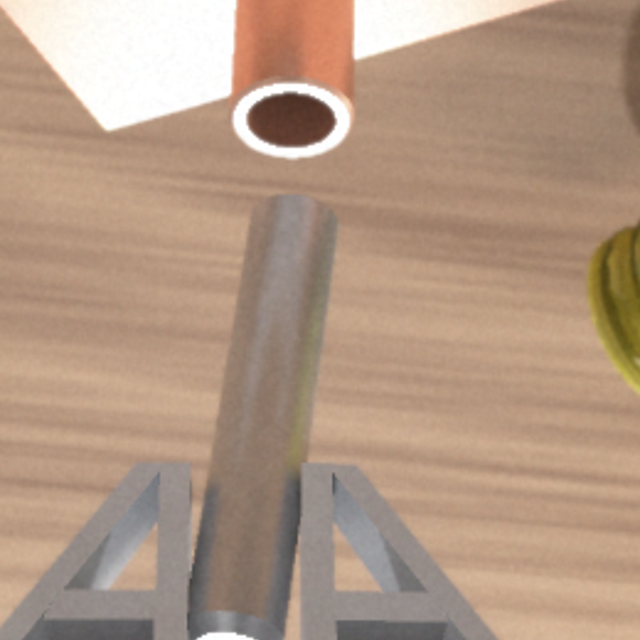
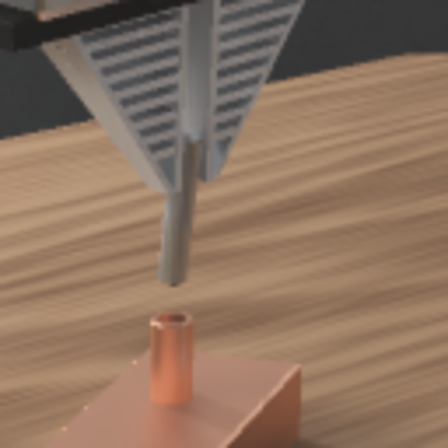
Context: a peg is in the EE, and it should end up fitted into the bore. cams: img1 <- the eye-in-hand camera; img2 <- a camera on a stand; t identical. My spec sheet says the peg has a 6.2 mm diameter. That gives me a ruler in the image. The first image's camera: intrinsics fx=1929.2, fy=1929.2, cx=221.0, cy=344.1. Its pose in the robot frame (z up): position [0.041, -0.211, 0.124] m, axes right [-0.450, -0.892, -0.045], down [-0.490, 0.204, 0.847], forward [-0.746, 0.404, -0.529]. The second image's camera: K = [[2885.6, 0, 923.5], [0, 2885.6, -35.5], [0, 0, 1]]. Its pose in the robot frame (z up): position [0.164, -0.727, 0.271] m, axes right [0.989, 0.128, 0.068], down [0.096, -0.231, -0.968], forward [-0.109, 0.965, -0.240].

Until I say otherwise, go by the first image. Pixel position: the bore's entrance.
(291, 120)
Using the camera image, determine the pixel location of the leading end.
(296, 211)
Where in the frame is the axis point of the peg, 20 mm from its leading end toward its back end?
(259, 454)
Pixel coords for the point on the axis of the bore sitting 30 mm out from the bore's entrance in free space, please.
(279, 487)
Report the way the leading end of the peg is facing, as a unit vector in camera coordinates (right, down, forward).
[0.14, -0.82, 0.56]
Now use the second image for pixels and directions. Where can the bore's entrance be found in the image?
(171, 318)
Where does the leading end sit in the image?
(171, 283)
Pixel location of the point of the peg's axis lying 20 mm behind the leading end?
(181, 194)
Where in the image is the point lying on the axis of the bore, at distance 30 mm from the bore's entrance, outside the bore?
(172, 186)
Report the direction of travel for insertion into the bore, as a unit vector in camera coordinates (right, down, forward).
[-0.07, 0.97, 0.24]
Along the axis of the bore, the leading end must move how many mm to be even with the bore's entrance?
8.5 mm
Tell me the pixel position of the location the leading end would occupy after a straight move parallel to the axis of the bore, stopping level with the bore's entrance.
(171, 319)
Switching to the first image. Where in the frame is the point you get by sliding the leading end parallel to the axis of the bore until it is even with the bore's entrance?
(299, 116)
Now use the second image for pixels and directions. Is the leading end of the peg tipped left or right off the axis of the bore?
Left
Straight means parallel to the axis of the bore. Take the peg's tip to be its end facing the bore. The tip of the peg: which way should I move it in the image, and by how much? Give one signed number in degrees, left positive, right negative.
-6°
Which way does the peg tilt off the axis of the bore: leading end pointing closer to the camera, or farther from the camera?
Closer
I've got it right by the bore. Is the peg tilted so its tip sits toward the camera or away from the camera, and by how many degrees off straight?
Tip toward the camera, 2°
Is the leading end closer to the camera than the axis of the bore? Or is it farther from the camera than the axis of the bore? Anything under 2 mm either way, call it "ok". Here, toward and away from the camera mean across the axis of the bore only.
ok
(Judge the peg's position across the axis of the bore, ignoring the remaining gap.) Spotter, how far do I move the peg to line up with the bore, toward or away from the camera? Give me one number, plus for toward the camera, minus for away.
-0.7 mm
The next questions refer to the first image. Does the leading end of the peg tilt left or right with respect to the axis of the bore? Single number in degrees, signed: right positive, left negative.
5
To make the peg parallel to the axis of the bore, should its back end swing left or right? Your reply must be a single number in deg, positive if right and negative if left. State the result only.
5
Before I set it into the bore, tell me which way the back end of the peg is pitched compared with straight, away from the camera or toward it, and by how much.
Toward the camera by 2°
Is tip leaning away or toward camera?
away
